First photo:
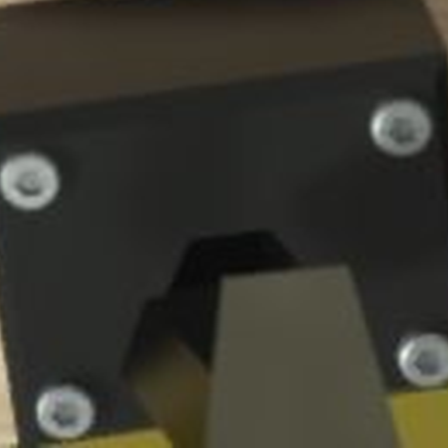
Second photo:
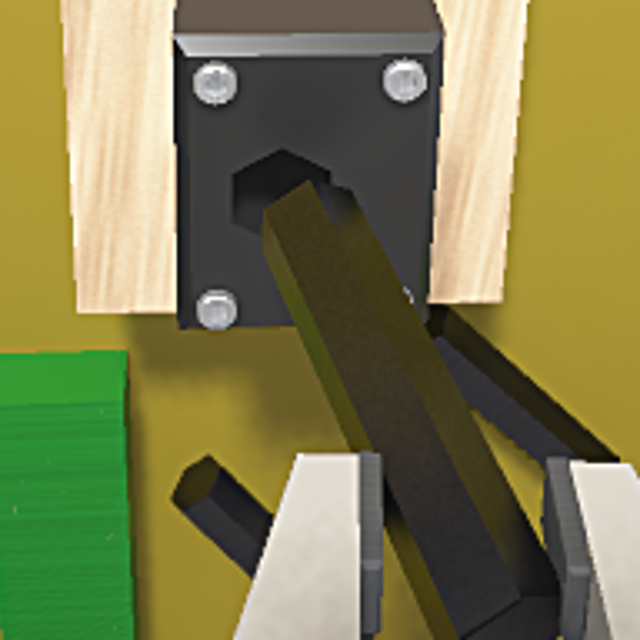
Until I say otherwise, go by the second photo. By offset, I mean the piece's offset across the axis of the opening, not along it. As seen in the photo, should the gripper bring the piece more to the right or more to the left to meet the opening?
It should bring it more to the left.
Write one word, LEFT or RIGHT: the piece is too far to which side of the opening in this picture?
RIGHT
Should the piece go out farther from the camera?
Yes
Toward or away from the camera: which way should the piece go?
Away from the camera
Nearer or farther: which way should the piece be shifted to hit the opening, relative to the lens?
Farther
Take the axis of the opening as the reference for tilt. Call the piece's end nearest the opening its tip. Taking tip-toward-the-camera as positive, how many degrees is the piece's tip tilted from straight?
13 degrees
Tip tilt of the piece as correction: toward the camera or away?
As correction, the tip should be tilted 13° away from the camera.
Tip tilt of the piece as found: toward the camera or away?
As found, the tip is tilted 13° toward the camera.
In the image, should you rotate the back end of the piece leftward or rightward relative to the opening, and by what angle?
Leftward, 16°
